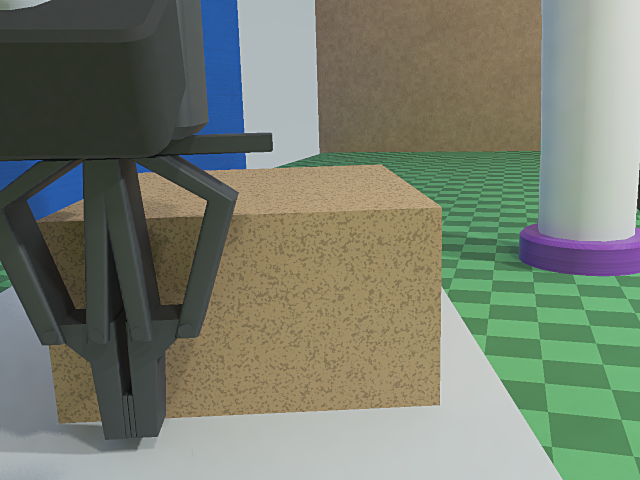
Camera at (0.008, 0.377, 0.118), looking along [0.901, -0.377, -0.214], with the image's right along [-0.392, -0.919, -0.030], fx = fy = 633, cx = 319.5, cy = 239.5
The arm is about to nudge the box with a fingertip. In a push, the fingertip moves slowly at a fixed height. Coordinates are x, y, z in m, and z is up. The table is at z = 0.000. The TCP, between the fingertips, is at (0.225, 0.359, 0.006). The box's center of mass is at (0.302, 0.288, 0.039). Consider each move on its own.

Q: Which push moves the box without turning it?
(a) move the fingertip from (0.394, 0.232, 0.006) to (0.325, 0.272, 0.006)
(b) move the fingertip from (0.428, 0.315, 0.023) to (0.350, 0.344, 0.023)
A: (a)

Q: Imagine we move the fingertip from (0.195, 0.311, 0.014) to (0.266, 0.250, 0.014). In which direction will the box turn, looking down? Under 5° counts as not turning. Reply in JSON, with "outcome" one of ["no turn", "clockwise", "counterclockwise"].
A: {"outcome": "counterclockwise"}

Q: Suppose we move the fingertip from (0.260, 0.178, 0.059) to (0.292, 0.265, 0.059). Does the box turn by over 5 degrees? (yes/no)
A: no

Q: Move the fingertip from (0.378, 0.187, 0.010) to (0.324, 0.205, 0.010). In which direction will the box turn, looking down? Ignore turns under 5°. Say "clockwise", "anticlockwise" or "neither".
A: clockwise

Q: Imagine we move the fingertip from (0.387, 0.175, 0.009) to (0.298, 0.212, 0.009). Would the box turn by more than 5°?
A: Yes.

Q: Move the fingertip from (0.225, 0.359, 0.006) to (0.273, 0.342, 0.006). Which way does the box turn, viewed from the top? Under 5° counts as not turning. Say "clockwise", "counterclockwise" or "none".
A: clockwise

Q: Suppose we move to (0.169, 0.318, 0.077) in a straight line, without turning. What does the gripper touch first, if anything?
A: Nothing

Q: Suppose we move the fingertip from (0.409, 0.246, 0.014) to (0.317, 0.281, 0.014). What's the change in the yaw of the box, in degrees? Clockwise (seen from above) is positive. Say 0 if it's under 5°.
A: 0

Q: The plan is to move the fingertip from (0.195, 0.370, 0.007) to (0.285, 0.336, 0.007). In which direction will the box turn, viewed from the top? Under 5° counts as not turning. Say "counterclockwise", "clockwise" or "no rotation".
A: clockwise

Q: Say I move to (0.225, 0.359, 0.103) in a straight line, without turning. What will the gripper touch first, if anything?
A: Nothing
